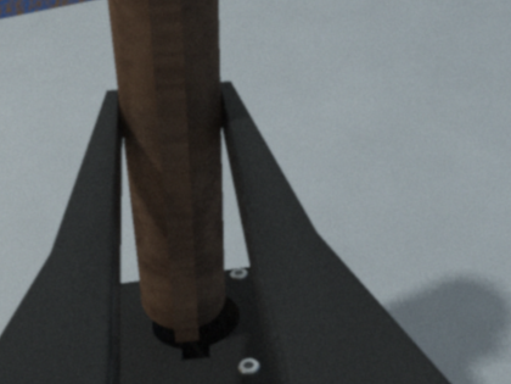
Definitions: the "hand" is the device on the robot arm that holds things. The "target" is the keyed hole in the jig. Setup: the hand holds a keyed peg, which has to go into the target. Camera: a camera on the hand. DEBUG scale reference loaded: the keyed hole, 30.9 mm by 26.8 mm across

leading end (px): (183, 294)
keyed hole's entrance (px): (195, 318)
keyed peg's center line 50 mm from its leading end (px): (174, 163)
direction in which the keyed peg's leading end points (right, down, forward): [0.06, 0.85, 0.52]
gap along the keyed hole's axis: 7.2 mm
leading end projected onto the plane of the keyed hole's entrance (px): (187, 314)
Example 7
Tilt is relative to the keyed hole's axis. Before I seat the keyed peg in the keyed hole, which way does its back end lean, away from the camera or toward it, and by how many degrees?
Toward the camera, by 14 degrees.
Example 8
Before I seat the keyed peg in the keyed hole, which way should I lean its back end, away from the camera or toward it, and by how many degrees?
Away from the camera, by 14 degrees.
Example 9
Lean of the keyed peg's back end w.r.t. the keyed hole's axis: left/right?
right
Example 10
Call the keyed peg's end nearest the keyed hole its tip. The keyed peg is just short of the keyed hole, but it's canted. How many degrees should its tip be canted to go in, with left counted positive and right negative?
-5°
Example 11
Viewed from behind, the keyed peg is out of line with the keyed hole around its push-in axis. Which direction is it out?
Counterclockwise
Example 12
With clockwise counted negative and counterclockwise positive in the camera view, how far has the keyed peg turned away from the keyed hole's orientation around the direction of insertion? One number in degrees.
+3°
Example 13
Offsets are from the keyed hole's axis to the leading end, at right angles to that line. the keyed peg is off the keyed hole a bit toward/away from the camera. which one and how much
away, 2.6 mm
